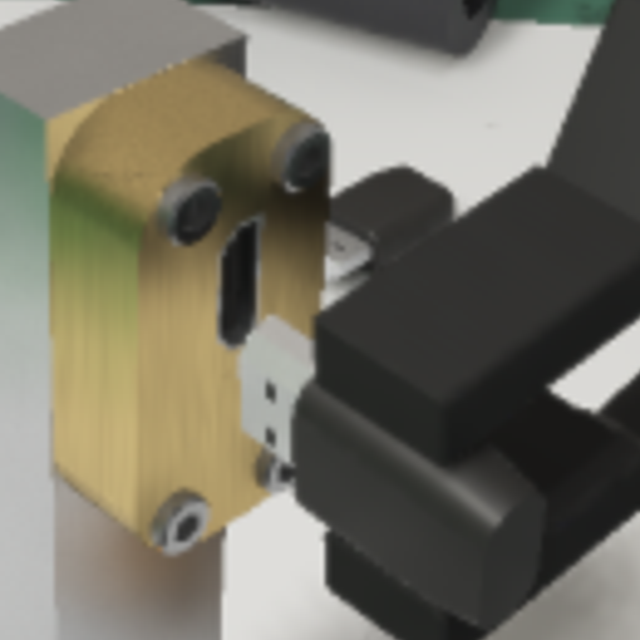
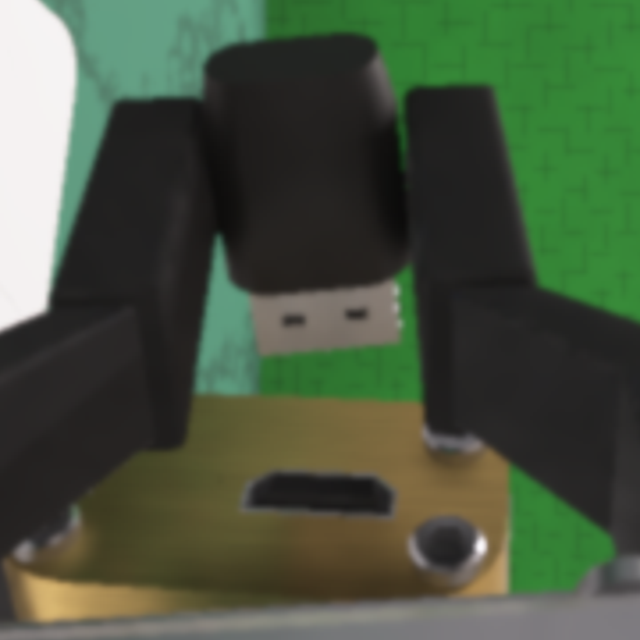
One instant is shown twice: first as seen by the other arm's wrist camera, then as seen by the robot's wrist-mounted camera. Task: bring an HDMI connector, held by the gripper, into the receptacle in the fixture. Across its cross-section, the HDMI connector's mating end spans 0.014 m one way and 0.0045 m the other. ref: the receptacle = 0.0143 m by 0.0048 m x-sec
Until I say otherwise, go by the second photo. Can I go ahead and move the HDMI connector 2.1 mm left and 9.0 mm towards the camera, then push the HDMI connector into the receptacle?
Not yet. Tilt the HDMI connector's back end 3.3° right, pivoting on its tip. Roll it 8.0° clockwise, as seen from its back end. Then make that move, and guide it straight in.
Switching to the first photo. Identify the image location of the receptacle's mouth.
(238, 287)
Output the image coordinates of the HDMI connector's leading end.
(255, 379)
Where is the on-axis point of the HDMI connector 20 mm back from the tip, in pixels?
(413, 491)
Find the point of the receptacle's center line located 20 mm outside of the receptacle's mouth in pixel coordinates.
(384, 382)
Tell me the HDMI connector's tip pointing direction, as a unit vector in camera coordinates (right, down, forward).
[-0.68, -0.54, 0.49]
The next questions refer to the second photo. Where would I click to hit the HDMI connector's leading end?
(330, 335)
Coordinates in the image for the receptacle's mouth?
(320, 492)
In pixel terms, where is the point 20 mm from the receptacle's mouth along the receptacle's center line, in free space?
(308, 333)
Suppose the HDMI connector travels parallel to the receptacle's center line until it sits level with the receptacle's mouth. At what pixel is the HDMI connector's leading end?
(336, 426)
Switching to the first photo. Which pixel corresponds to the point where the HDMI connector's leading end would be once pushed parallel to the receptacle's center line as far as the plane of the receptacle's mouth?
(169, 321)
